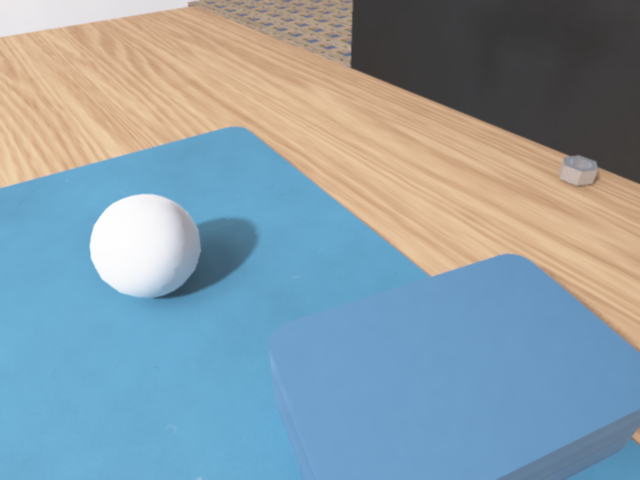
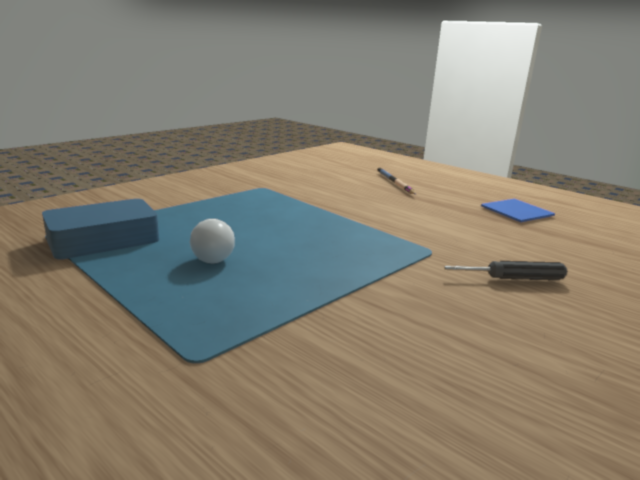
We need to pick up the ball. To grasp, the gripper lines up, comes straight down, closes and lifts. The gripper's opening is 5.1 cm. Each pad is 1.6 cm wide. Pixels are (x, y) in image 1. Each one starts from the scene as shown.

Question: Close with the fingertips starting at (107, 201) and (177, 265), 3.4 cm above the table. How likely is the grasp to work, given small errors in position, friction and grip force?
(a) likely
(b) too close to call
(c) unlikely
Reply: c

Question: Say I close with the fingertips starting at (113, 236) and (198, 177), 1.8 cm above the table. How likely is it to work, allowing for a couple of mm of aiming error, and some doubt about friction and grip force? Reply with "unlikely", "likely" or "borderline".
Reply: unlikely

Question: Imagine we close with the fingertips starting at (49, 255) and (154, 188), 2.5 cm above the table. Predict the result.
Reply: It slips out as the fingers close.
